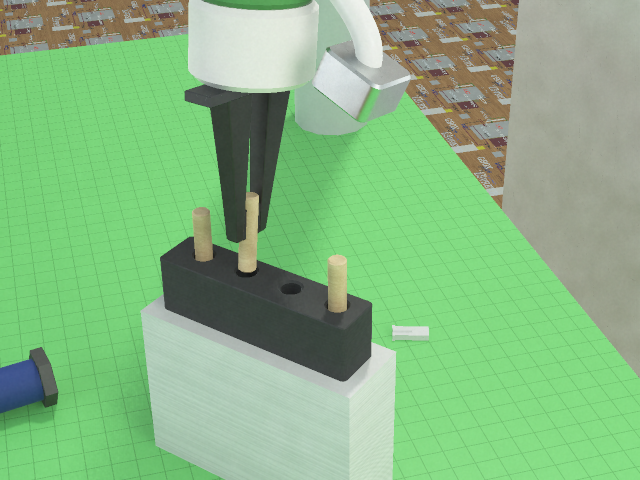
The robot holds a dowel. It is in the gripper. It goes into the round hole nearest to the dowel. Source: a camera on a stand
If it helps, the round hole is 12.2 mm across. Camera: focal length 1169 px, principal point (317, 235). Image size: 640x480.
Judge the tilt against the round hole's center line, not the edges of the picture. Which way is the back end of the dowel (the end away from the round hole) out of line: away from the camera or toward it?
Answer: Away from the camera

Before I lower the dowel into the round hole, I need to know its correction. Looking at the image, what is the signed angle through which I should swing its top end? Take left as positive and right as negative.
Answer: 4°
